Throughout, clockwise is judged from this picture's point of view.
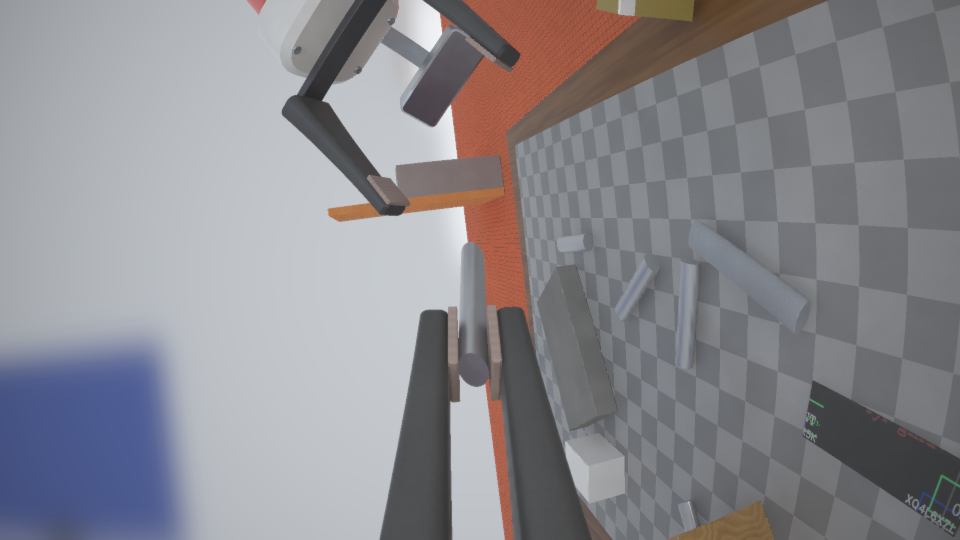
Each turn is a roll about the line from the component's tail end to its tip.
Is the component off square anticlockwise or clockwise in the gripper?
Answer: Anticlockwise

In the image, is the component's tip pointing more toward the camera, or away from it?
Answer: Away
